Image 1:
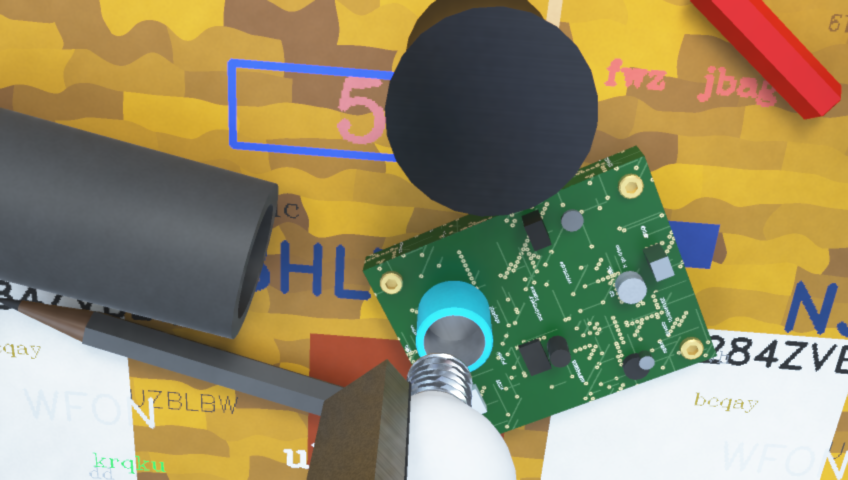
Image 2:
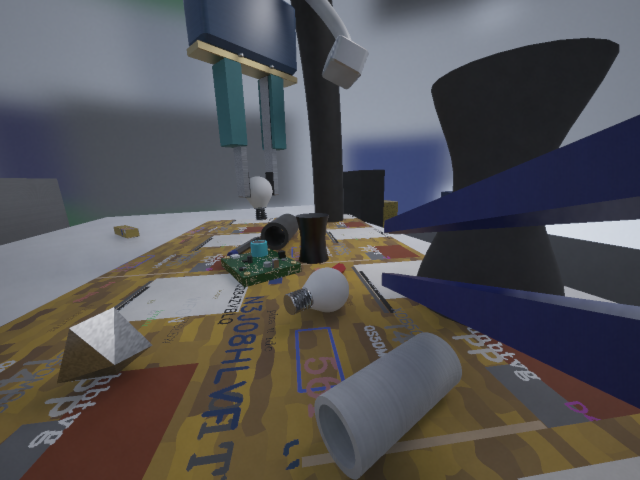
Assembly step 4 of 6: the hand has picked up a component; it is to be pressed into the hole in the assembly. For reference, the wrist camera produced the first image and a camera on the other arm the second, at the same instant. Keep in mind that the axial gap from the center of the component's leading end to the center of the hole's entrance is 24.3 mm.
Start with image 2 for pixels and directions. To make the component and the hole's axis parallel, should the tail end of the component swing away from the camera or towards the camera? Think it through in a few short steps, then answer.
If it were straight, the component would be seen about 82° from end-on
It's seen about 85° from end-on
Its tail end leans 85 - 82 = 3° away from the camera, so its leading end points towards the camera
Answer: Towards
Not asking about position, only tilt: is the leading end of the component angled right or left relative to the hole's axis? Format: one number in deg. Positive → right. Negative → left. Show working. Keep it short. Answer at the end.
Leading end at [261, 219]
30 mm back along its center line: [258, 192]
If it were straight, that would be at [259, 192]
The difference has a component of 1.0 px left
At about 0.94 px/mm, that's 1.0 / 0.94 = 1.1 mm
Its tail end leans asin(1.1 / 30) = 2° that way, so its leading end points right
Answer: 2
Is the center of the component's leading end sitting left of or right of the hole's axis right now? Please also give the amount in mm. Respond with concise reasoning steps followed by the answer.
Leading end at [261, 219], hole at [258, 241]
Gap along the axis ≈ 24.3 mm
Pushed straight in, it lands at [263, 240]
Its miss has a component of 4.8 px right
Scale that way ≈ 0.91 px/mm
Offset = 4.8 / 0.91 = 5.3 mm
Answer: 5.3 mm right
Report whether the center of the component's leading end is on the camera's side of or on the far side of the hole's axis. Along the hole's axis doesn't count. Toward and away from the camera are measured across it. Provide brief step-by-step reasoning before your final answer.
Image 2: leading end at [261, 219], hole at [258, 241]
Image 1: leading end at [439, 379], hole at [454, 342]
Let g be the gap along the axis, d the offset away from image 2's camera, and s the offset to the right in image 2
s ≈ 5.3 mm
In image 2 it looks 24.3 mm out along the axis: 0.97 g + 0.23 d = 24.3
In image 1 it looks -3.1 mm across the axis (right is positive): -1.0 d - 0.02 s = -3.1
Solving: g = 24.3 mm, d = 3.0 mm
Answer: Far side
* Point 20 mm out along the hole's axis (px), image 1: [455, 389]
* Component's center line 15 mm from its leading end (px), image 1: [434, 424]
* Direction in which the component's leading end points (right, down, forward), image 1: [0.08, -0.42, 0.91]
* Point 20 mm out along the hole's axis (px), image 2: [257, 224]
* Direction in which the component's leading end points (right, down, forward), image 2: [0.08, 0.98, 0.18]
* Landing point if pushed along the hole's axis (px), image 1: [440, 323]
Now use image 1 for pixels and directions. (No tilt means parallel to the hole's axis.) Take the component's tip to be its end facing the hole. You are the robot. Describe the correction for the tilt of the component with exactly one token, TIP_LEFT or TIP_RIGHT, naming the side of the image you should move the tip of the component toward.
TIP_LEFT
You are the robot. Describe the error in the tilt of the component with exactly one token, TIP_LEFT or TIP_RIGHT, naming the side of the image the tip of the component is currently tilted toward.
TIP_RIGHT
